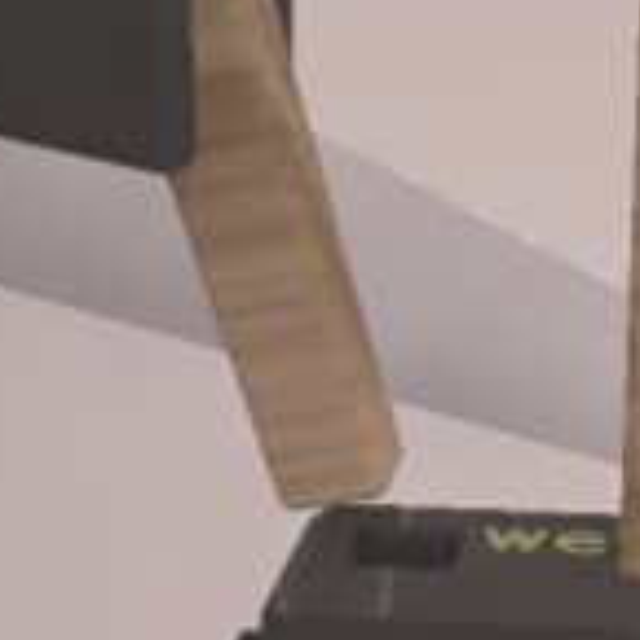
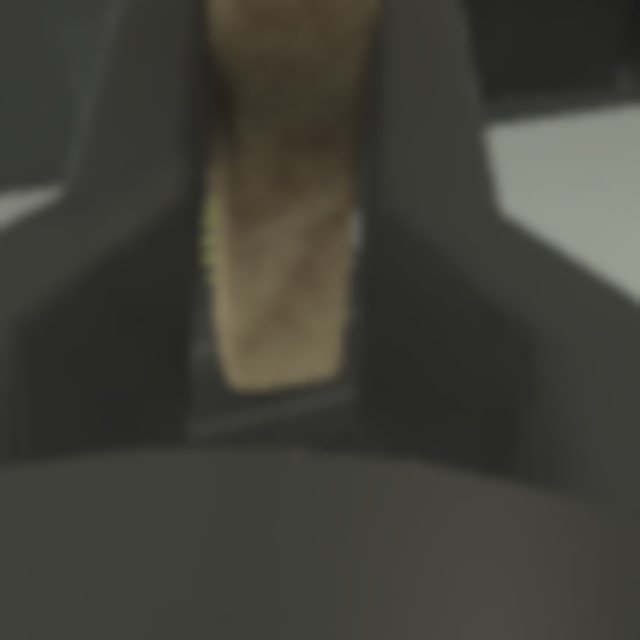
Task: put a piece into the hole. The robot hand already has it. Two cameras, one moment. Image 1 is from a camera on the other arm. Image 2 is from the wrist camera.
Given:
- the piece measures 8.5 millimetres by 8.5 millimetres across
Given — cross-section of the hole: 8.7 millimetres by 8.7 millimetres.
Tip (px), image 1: (345, 485)
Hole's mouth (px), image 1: (403, 546)
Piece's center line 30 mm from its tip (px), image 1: (208, 54)
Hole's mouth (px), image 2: (280, 325)
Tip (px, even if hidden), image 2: (276, 336)
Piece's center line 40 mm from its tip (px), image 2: (288, 44)
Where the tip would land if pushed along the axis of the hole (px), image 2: (281, 370)
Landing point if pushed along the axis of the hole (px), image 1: (348, 539)
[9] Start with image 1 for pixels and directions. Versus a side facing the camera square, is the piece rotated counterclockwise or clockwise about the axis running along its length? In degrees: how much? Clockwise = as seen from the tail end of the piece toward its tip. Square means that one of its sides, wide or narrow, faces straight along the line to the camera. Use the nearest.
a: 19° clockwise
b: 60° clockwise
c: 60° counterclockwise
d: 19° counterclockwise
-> a
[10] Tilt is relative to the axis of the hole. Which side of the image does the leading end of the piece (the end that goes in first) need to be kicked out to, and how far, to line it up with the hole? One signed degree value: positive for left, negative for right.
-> 13°
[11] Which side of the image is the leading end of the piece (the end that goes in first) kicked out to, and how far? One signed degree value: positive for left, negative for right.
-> -13°
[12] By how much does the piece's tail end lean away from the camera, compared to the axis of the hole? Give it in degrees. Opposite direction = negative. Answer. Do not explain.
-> -1
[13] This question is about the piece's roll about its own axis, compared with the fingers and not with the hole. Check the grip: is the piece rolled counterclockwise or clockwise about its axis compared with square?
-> Counterclockwise
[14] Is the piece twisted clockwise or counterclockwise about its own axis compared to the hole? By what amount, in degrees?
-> Clockwise, 4°
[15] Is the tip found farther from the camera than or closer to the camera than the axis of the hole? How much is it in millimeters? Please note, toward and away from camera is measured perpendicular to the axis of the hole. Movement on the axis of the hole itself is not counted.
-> Farther, 2 mm
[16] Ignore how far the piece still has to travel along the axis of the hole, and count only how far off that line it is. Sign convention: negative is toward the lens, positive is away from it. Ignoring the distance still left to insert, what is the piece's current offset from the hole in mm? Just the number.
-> 2
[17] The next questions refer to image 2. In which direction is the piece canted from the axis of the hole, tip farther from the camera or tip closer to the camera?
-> Farther
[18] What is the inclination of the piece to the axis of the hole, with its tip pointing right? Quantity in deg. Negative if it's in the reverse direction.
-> -5
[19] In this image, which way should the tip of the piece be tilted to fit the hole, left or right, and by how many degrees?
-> Right, 5 degrees
